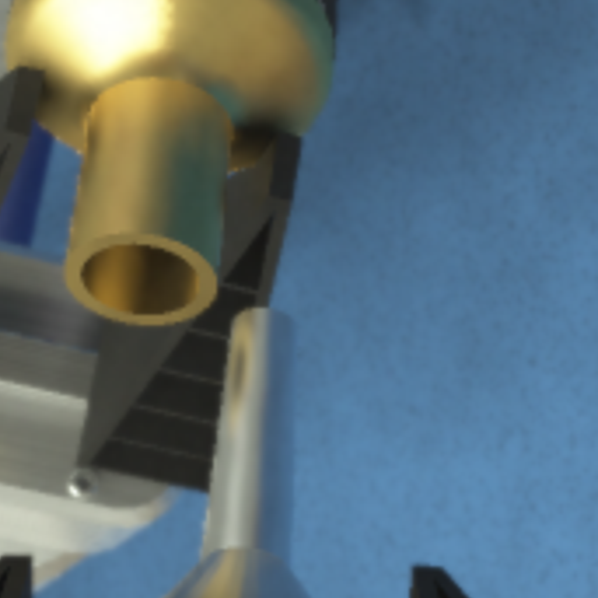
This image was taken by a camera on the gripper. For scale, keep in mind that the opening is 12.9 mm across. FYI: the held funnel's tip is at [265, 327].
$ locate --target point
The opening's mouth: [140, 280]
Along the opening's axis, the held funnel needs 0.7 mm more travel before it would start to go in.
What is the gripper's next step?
Tilt the held funnel's tail end 2.1° away from the camera, pivoting on its tip. Move the held funnel 14.0 mm left and 5.4 mm towards the camera. Then push it straight in.
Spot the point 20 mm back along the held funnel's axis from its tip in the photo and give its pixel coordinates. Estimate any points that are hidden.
[252, 484]
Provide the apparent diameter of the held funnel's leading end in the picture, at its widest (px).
66
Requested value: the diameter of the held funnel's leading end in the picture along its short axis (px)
40
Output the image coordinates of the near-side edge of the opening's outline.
[142, 244]
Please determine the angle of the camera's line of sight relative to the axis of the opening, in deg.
54.1
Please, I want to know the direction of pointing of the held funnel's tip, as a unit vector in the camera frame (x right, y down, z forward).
[0.08, -0.72, 0.68]
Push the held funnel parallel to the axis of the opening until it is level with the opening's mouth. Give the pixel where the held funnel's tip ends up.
[265, 322]
